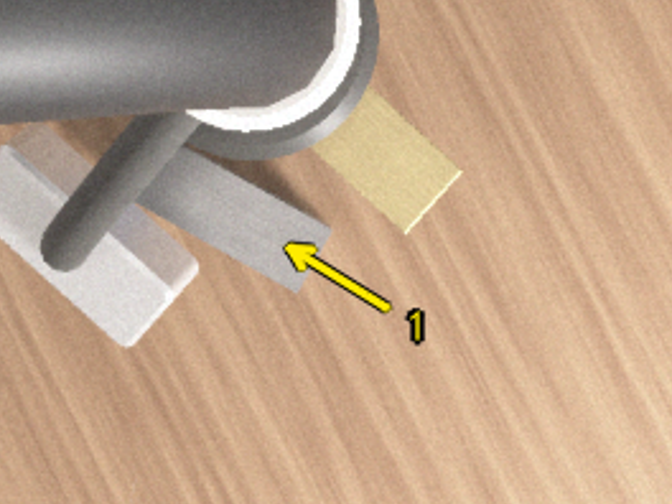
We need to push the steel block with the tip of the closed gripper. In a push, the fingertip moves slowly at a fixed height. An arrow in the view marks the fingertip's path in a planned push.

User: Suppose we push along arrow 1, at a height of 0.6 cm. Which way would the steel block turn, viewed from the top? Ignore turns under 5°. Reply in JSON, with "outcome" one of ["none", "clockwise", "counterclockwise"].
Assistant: {"outcome": "none"}
